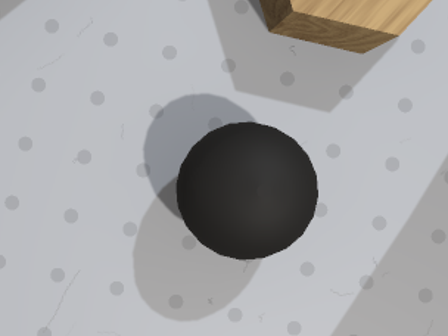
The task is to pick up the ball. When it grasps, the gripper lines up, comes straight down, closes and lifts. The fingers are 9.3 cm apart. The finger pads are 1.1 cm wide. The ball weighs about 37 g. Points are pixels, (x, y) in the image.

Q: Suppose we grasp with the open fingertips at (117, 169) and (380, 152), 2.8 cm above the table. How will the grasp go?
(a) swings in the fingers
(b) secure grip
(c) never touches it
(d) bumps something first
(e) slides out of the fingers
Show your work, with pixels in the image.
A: Way in: clear.
The fingers overlap it by 2.0 cm from their tips.
Width at the pads: 4.6 cm
Once gripped, the pads press on it about 20° from head-on.
Weight: about 37 g
Center of mass: (245, 190), 1.0 cm horizontally from the middle of where it's gripped
The pads can hold that.
Answer: b
